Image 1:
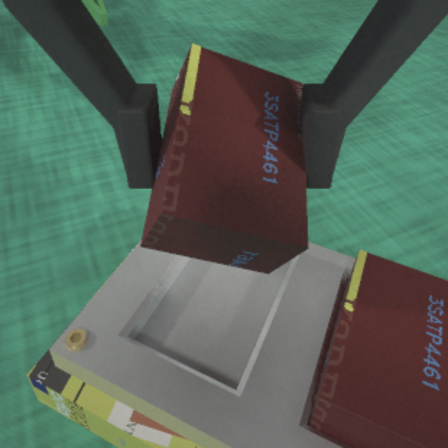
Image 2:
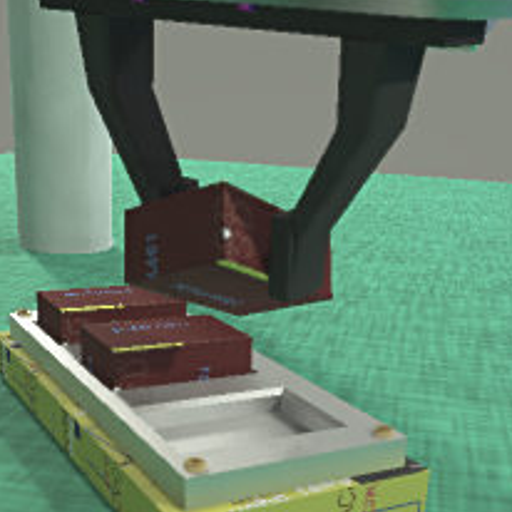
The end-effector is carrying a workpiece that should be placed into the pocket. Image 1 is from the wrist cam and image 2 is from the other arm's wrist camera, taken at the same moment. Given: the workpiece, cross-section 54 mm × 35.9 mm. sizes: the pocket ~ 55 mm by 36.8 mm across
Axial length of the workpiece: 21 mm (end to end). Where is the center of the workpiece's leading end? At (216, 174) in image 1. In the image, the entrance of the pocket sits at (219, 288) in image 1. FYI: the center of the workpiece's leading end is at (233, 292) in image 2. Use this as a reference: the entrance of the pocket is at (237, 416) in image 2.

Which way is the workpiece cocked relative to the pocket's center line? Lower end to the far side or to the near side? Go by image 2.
near side

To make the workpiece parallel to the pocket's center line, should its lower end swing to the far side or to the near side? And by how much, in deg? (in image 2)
far side, 27 deg
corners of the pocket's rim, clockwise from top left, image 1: (207, 219), (294, 251), (236, 386), (126, 333)
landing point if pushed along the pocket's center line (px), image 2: (227, 426)
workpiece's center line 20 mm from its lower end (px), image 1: (242, 139)
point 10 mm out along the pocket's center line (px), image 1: (220, 269)
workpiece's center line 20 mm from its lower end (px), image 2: (232, 226)
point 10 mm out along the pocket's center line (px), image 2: (238, 387)
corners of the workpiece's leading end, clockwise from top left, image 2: (124, 284), (224, 260), (332, 299), (239, 316)
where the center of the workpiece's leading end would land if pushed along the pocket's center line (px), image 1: (211, 267)

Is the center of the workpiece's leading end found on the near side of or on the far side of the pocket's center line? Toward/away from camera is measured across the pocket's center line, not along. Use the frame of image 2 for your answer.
near side

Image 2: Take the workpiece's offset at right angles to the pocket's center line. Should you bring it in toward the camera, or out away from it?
Out away from it
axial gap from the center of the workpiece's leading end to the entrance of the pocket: 42.7 mm

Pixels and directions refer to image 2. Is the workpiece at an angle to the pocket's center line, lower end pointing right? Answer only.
yes

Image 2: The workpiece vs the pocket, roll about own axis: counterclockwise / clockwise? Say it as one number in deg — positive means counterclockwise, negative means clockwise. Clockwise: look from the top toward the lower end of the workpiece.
24

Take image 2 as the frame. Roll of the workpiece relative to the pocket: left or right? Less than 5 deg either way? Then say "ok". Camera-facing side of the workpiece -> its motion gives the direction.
right

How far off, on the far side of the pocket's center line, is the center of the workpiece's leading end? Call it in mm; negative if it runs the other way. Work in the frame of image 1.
8.9

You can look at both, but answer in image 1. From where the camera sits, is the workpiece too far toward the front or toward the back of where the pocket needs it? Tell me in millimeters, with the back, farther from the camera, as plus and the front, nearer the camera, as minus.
+8.9 mm
